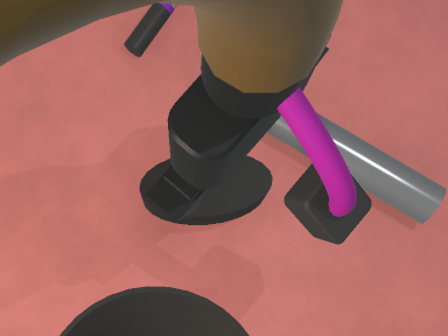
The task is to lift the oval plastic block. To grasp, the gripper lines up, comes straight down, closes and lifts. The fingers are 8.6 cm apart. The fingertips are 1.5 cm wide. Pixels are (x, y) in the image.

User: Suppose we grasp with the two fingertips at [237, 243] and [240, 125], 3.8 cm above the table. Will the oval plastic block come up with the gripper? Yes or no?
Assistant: No
